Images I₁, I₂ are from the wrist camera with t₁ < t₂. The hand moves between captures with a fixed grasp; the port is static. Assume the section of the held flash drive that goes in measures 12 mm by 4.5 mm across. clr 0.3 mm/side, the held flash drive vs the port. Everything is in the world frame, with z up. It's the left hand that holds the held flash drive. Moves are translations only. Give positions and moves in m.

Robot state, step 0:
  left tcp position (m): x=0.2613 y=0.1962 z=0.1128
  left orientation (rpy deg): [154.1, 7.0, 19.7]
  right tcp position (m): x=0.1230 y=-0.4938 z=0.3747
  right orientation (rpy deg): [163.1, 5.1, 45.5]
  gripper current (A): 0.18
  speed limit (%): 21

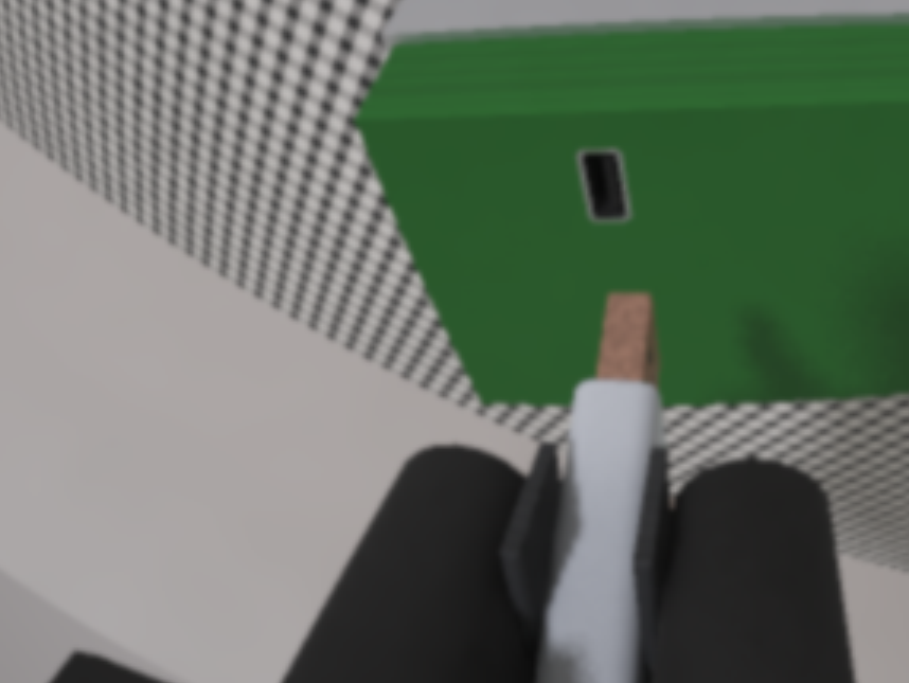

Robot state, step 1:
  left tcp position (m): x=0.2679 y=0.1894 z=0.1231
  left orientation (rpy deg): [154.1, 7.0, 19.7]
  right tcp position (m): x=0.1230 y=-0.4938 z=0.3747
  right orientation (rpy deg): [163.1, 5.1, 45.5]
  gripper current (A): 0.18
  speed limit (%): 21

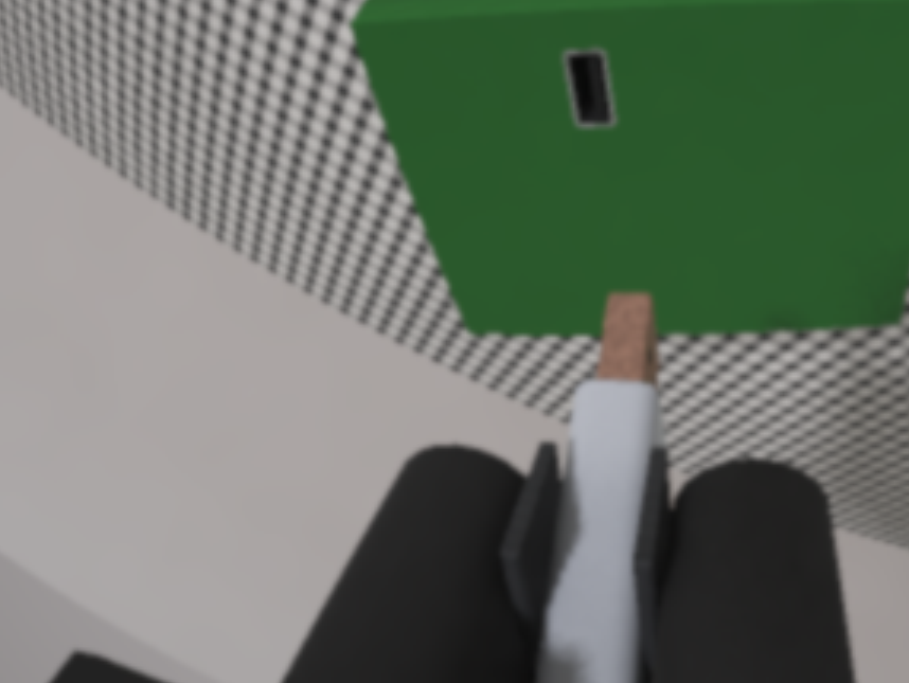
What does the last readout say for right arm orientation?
[163.1, 5.1, 45.5]
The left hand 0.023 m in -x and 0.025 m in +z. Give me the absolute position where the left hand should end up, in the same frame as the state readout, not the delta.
x=0.2449 y=0.1894 z=0.1481
